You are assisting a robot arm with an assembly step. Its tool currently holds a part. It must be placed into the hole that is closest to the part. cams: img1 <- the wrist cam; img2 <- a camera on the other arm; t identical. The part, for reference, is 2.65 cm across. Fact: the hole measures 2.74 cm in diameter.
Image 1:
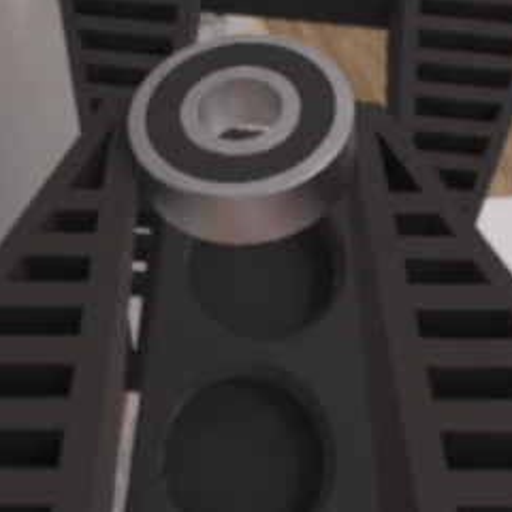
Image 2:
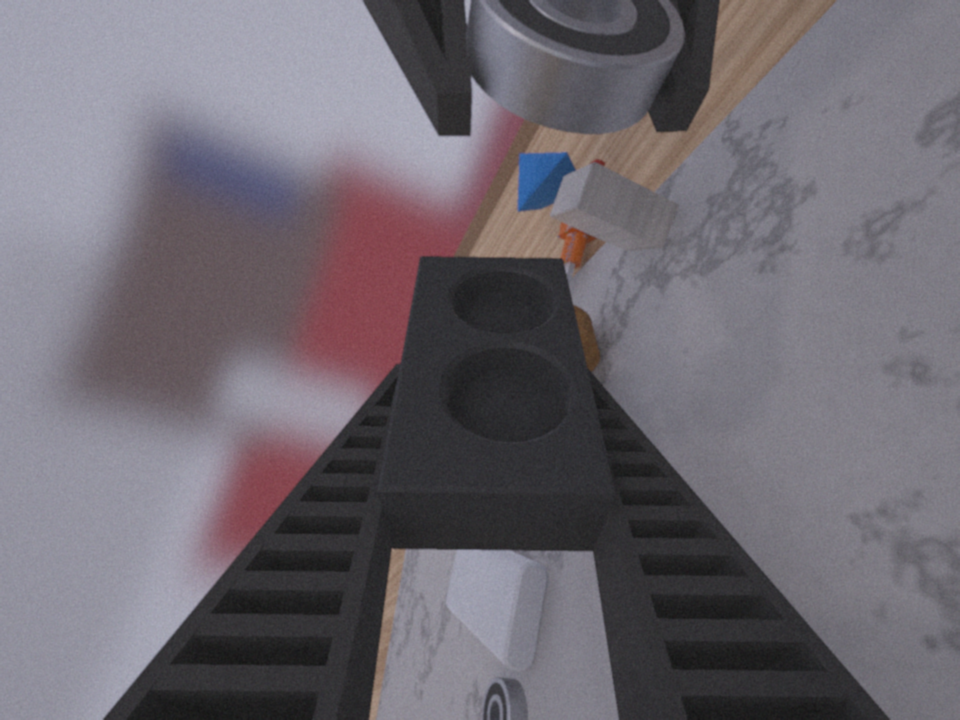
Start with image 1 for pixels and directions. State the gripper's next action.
Swing the part's rear end 9.8° right and 17.3° closer to the camera, pivoting on its leading end. Move the part 4.1 mm right and 5.0 mm farther from the camera. Then slide it straight in.
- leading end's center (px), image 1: [247, 154]
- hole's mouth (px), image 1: [262, 259]
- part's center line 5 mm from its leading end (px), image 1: [242, 127]
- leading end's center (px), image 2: [560, 69]
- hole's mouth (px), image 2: [507, 387]
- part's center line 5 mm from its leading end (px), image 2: [572, 29]
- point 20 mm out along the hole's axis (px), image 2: [513, 314]
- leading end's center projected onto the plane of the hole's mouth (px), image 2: [526, 371]
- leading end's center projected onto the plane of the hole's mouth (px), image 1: [236, 283]
